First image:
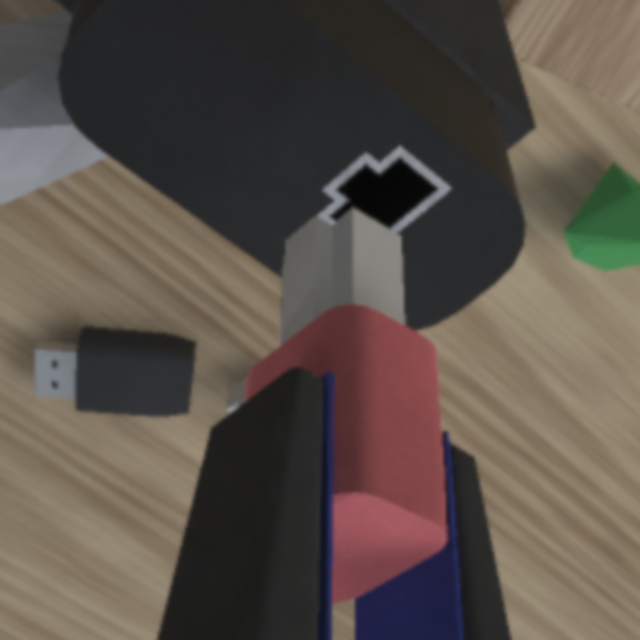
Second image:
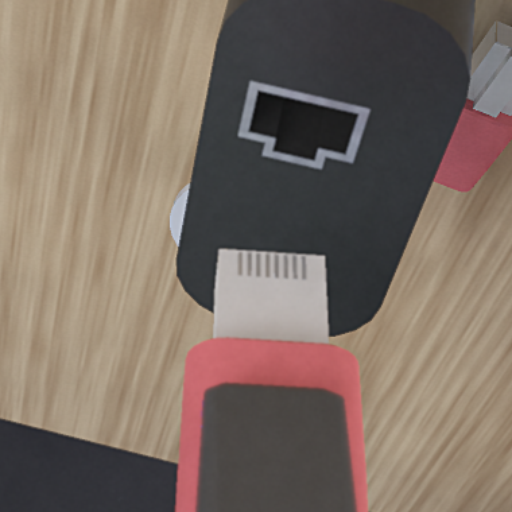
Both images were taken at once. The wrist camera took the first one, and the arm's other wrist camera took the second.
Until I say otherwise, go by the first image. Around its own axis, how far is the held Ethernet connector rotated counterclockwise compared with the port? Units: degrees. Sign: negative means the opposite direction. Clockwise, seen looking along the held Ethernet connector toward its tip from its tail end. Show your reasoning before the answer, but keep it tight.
Across its tip, its midline runs from [308, 231] to [372, 267]
Matched to the port, that would run from [311, 229] to [370, 269]
So it's rolled about 5° counterclockwise
Answer: 5

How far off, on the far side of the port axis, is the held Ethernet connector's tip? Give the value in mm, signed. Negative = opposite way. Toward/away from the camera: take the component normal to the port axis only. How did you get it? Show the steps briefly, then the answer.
The first image: tip at [341, 249], port at [383, 202]
The second image: tip at [269, 271], port at [302, 122]
Let g be the gap along the axis, d the offset away from the first image's camera, and s the offset to the right in the first image
s ≈ -5.2 mm
In the first image it looks 4.5 mm out along the axis: 0.6 g + 0.8 d + 0.02 s = 4.5
In the second image it looks 16.9 mm out along the axis: 0.69 g - 0.52 d - 0.51 s = 16.9
Solving: g = 16.0 mm, d = -6.2 mm
Answer: -6.2

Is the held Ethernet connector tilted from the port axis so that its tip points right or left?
right

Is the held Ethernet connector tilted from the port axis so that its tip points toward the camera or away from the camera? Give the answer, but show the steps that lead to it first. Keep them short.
If it were straight, the held Ethernet connector would be seen about 39° from end-on
It's seen about 47° from end-on
Its tail end leans 47 - 39 = 8° away from the camera, so its tip points toward the camera
Answer: toward

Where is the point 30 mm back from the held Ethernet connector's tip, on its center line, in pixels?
[340, 496]

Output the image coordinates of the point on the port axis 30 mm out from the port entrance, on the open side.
[404, 380]

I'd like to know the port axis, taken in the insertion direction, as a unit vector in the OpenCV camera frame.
[-0.04, -0.61, 0.79]

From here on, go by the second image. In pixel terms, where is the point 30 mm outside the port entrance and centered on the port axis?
[263, 328]

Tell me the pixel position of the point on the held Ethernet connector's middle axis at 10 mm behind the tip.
[269, 340]

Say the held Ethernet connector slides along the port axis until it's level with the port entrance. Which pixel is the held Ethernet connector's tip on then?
[288, 170]

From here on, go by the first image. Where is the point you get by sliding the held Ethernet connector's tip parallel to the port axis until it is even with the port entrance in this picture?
[335, 163]

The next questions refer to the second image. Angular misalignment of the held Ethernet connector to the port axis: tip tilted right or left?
left

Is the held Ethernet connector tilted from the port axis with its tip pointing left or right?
left
